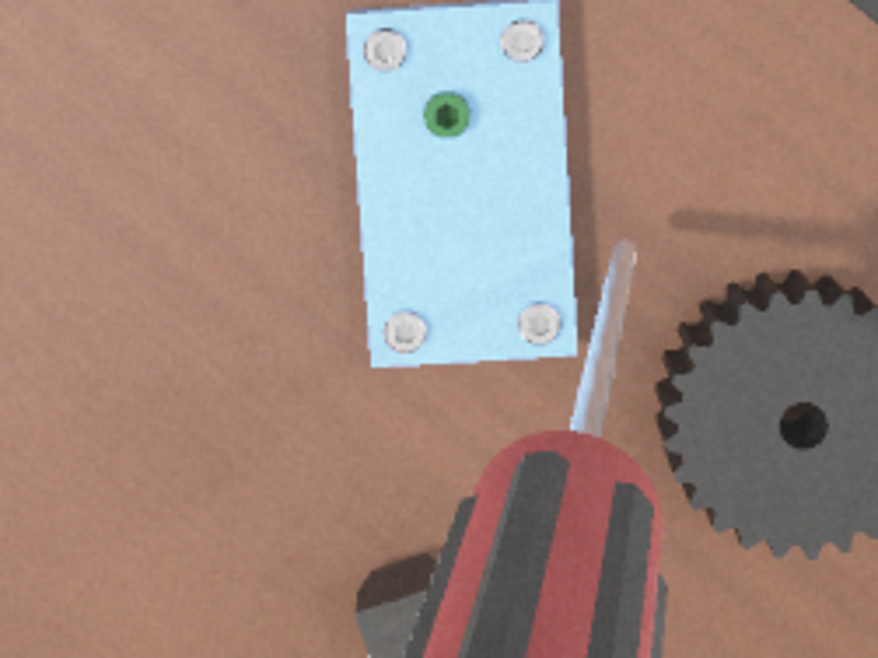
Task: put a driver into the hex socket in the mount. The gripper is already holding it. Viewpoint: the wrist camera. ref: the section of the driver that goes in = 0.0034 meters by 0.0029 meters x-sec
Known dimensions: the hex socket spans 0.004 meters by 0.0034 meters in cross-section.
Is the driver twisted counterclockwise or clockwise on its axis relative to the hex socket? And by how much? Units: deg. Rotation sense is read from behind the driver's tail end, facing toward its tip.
Unclear from this view: somewhere between 27 deg clockwise and 9 deg counterclockwise. I'd look again from closer, or from another side.

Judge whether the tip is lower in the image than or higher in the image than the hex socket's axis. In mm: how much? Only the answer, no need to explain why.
18.3 mm lower

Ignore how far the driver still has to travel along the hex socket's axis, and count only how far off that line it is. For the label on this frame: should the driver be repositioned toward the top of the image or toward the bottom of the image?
Top

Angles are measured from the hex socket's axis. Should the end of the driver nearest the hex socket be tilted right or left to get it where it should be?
left

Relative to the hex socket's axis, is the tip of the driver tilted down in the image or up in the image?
up

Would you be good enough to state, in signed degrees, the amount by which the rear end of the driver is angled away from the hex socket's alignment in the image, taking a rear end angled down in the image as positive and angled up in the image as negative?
+4°
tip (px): [625, 250]
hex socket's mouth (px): [446, 116]
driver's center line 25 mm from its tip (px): [612, 307]
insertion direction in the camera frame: [0.02, -0.11, 0.99]
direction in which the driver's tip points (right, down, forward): [0.18, -0.19, 0.97]

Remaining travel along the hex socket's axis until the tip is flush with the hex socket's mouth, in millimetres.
Can't tell exactly from nearly end-on: probably 0 to 16 mm. A look from the side would help.
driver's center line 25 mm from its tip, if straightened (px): [644, 294]
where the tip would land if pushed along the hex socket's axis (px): [620, 240]
